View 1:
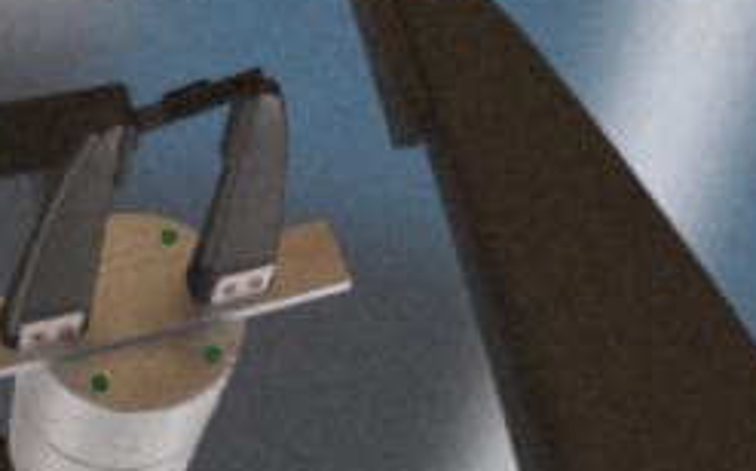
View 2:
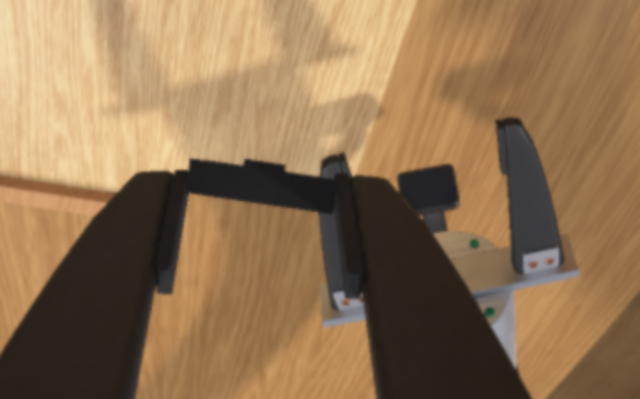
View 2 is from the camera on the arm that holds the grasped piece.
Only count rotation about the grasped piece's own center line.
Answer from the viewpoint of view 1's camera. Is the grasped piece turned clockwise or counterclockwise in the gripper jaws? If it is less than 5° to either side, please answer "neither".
counterclockwise
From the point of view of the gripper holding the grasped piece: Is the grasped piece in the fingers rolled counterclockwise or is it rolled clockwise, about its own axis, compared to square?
clockwise
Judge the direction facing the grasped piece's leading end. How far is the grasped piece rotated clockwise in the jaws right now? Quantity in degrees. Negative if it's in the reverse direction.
-7
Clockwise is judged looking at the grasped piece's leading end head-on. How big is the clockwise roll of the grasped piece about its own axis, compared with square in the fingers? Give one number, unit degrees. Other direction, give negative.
-7
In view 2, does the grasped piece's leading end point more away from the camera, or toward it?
away
